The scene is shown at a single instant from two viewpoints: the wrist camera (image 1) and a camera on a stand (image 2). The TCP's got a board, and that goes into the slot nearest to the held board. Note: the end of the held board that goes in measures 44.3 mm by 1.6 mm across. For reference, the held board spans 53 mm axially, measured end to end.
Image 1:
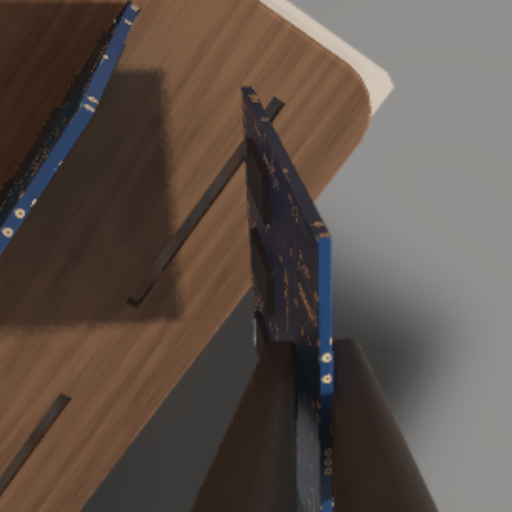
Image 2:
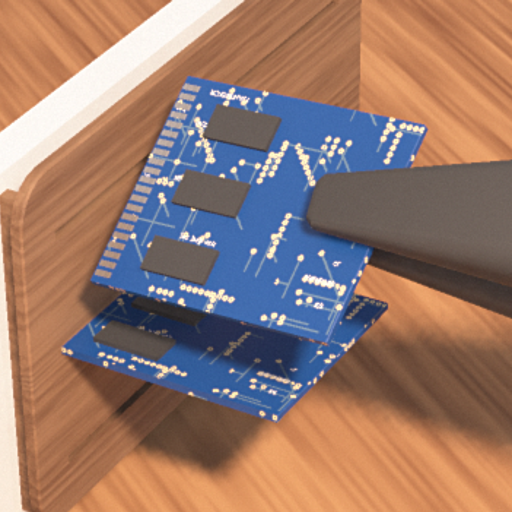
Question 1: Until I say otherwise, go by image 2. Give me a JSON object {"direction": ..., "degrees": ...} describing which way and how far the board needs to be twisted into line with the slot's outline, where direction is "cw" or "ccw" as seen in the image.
{"direction": "cw", "degrees": 35.9}
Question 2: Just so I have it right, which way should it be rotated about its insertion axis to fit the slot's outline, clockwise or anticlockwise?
Clockwise
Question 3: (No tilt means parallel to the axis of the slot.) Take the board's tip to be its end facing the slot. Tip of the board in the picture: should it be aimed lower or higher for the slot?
higher
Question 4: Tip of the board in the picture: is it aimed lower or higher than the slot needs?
lower
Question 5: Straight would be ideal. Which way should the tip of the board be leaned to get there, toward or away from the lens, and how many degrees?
Toward the lens, 8.0°
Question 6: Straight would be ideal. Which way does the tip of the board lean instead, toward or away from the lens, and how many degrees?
Away from the lens, 8.0°
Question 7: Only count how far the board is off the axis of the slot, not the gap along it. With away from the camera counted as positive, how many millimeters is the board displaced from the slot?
-8 mm
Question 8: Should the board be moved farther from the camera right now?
Yes
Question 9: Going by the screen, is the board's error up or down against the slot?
The error is up on the screen.
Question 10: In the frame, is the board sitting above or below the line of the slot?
Above
